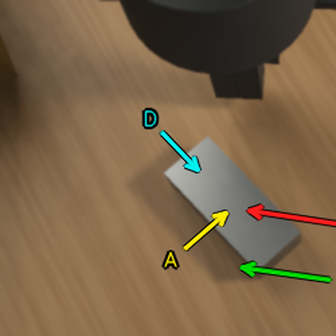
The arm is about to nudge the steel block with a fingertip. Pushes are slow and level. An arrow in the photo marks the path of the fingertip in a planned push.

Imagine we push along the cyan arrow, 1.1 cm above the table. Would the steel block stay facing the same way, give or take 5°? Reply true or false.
true
